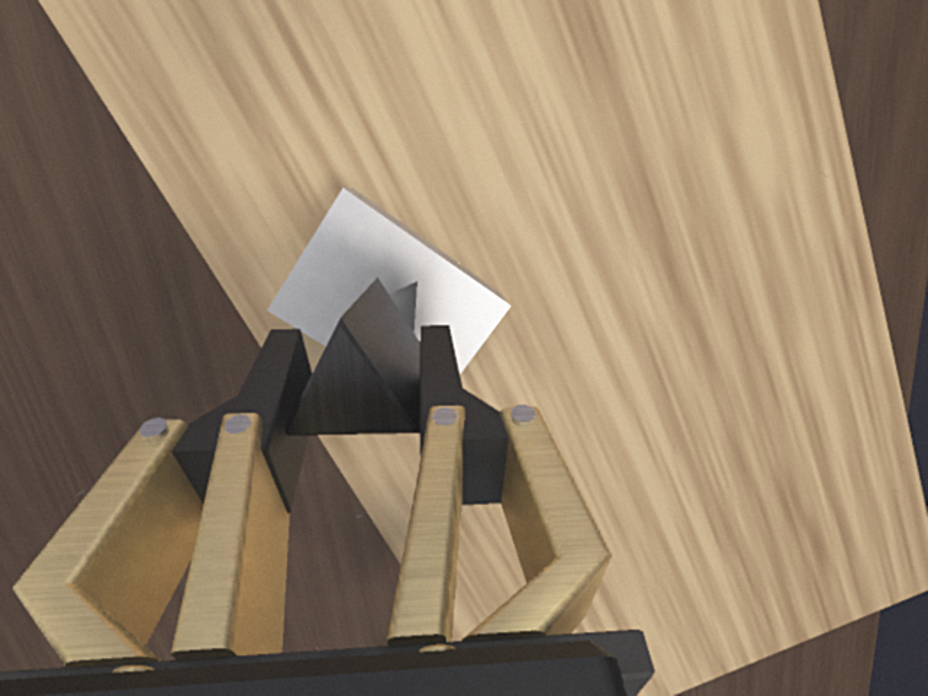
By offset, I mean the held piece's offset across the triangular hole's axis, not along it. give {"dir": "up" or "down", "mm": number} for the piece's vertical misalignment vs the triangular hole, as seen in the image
{"dir": "up", "mm": 3.8}
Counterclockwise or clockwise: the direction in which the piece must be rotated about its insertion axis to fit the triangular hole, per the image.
clockwise
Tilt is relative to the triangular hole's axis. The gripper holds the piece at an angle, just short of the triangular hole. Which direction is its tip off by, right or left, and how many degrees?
Right, 3 degrees
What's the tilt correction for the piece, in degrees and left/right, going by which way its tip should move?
3° left
